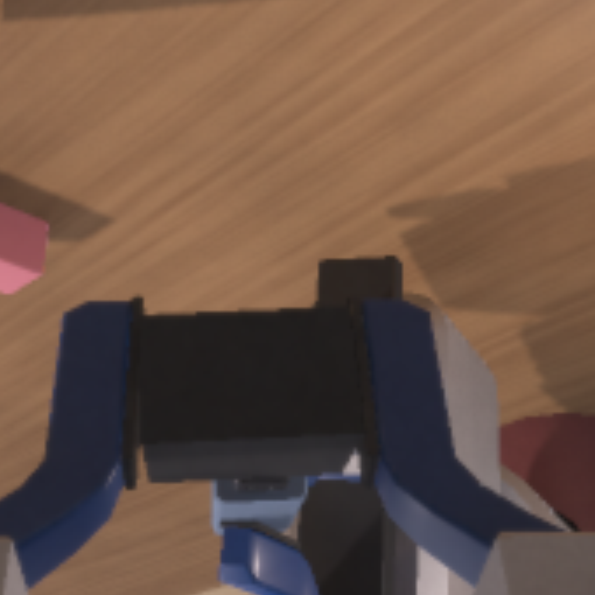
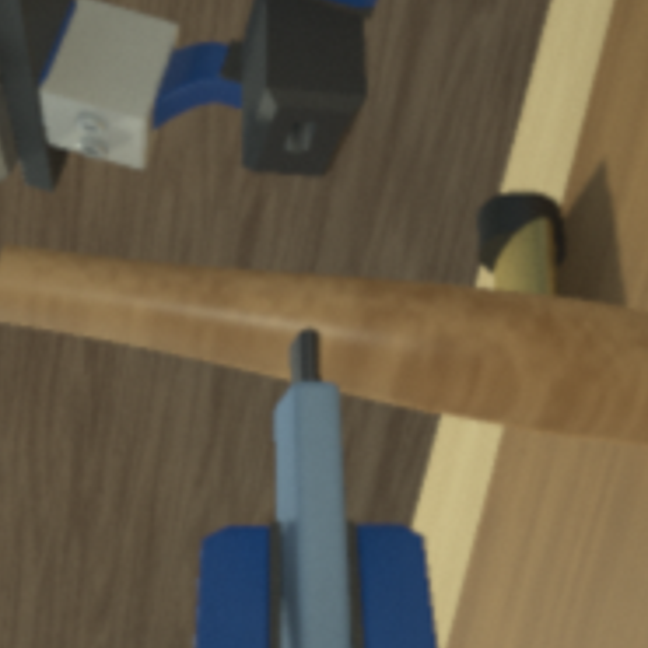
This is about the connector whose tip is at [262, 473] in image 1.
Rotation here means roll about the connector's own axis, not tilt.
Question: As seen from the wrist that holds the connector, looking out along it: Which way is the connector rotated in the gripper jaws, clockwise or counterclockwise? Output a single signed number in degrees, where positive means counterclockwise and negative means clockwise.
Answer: -10
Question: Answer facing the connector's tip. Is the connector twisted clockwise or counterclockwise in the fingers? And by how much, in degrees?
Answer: 10 degrees counterclockwise
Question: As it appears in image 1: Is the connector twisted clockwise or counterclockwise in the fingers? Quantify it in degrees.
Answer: 10 degrees counterclockwise
